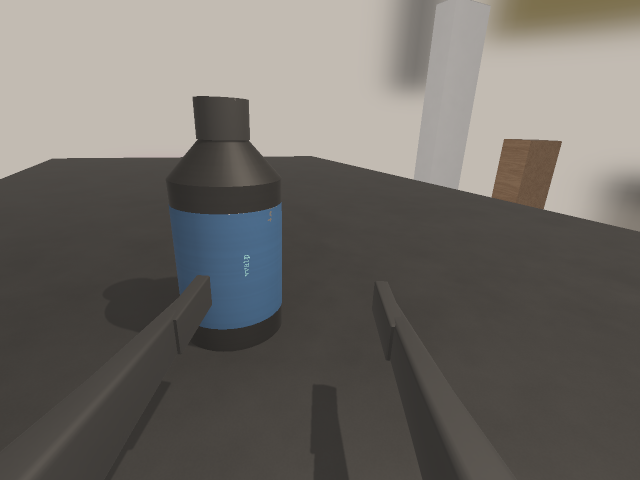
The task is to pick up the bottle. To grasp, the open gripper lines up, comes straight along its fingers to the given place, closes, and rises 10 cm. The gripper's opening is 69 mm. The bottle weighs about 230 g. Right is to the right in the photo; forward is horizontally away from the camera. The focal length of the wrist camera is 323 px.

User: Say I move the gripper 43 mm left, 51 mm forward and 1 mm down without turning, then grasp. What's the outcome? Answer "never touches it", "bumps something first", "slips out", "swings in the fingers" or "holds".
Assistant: holds

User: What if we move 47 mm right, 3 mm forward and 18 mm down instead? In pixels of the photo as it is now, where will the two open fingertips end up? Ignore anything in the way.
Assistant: (320, 324) and (471, 329)

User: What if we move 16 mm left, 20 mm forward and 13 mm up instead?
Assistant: (187, 244) and (334, 248)

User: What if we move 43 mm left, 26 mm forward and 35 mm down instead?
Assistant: (151, 322) and (279, 326)

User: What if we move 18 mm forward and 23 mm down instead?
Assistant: (226, 315) and (363, 319)

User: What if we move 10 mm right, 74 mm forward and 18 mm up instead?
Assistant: (262, 207) and (373, 211)

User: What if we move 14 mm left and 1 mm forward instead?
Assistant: (178, 288) and (339, 293)

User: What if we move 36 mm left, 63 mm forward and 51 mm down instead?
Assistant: (192, 311) and (297, 314)
